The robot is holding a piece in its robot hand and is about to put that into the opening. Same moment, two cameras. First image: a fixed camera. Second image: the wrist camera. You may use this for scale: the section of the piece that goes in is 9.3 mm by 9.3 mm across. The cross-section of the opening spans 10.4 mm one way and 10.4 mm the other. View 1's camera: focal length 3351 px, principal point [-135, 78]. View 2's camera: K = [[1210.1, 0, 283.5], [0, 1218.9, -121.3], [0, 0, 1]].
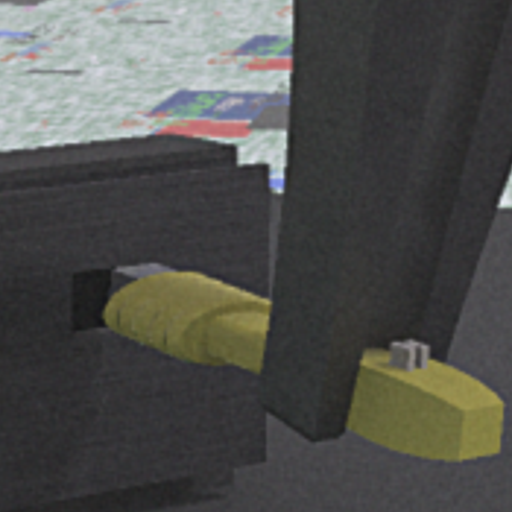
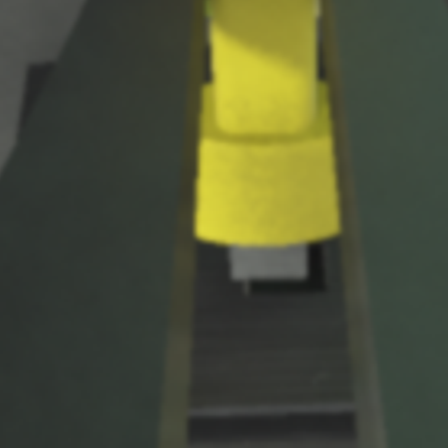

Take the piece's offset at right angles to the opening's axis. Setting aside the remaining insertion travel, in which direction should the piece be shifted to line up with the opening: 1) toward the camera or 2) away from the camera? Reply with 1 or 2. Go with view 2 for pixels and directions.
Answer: 2
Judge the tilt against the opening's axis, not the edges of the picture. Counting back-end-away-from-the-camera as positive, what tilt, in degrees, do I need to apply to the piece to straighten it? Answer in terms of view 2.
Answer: -6 degrees
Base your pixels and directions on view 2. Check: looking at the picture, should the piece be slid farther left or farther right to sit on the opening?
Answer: Farther right
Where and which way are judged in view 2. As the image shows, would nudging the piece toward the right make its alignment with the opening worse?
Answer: No
